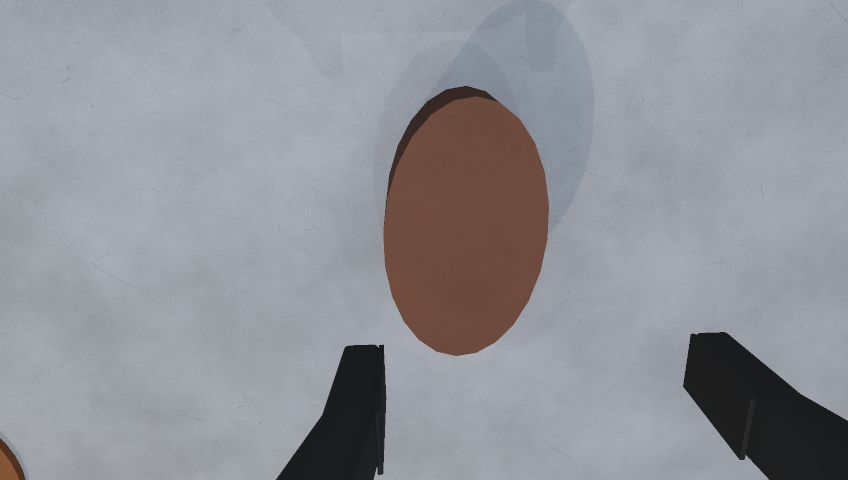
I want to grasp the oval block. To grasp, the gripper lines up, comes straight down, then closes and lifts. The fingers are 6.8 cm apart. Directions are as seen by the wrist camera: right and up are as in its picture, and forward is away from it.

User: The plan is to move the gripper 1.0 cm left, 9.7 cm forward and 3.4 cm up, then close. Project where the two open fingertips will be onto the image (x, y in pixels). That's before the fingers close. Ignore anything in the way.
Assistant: (375, 228) and (551, 222)

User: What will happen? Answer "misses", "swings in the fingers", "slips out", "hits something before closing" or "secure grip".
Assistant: secure grip

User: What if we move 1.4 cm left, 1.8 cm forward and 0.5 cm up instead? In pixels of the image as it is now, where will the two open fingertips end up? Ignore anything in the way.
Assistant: (336, 336) and (602, 327)

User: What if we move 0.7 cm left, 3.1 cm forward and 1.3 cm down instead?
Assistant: (365, 395) and (611, 386)

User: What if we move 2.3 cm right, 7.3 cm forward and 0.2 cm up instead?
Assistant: (465, 318) and (660, 311)

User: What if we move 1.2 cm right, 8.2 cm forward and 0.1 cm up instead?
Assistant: (433, 319) and (620, 312)
